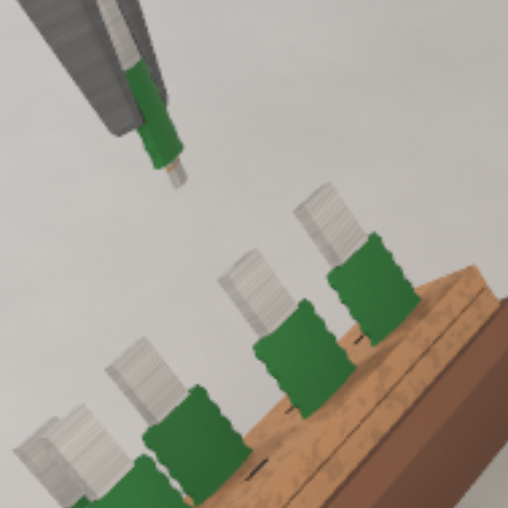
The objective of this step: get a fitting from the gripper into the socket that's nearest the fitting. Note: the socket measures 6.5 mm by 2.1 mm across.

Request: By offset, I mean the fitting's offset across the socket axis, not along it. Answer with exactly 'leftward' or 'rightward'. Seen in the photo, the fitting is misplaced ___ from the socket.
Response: rightward
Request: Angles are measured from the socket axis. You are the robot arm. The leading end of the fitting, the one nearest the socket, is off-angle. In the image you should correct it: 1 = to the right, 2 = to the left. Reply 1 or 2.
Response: 1
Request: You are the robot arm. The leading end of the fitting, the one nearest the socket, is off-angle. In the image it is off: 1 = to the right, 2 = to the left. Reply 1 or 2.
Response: 2
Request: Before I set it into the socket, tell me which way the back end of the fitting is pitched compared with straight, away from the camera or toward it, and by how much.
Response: Toward the camera by 8°
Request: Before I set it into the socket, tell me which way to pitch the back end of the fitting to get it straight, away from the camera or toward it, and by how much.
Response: Away from the camera by 8°
